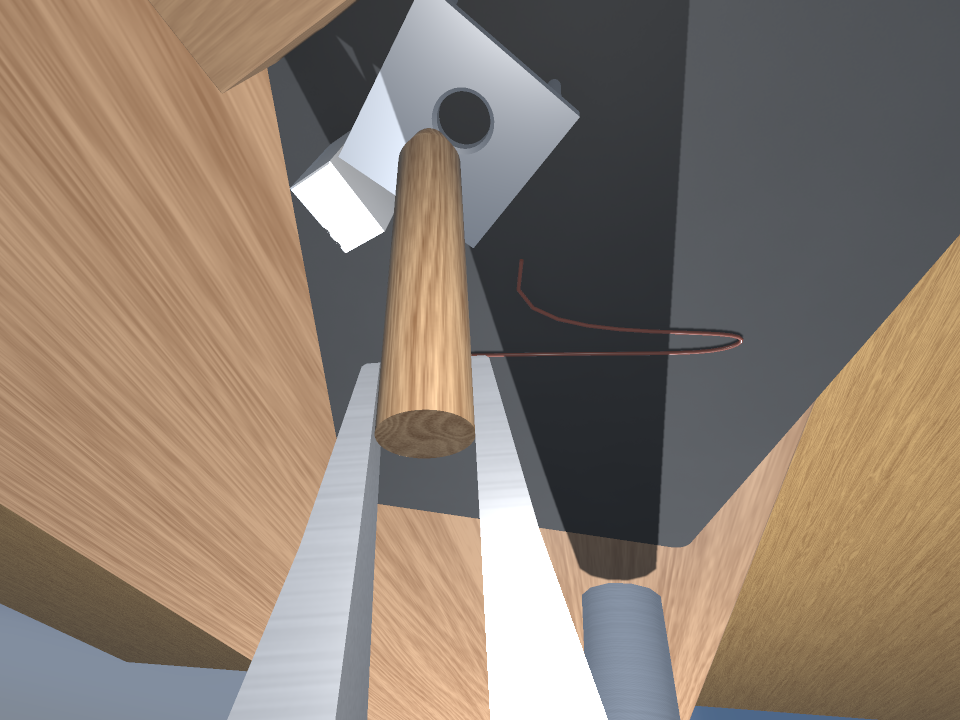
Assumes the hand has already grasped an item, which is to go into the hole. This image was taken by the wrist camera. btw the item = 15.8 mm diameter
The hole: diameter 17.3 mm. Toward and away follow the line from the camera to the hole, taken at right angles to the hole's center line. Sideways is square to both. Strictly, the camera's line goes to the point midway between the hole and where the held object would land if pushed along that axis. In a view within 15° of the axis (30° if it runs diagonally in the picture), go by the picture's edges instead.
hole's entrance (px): (462, 122)
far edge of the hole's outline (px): (451, 146)
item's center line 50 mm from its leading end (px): (428, 273)
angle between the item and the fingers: 0 degrees
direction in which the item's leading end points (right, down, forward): [-0.06, -0.79, 0.61]
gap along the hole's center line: 30.8 mm
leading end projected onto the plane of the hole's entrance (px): (447, 109)
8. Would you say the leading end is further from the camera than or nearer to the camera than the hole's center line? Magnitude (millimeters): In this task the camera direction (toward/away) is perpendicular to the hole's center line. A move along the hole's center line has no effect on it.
nearer, 1.1 mm
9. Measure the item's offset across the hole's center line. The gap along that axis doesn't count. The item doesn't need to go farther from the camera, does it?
Yes, it does.
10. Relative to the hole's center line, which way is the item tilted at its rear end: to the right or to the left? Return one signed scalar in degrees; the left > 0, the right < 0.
-13
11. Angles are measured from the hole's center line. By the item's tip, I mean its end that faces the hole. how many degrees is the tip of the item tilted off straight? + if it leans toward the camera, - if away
+4°
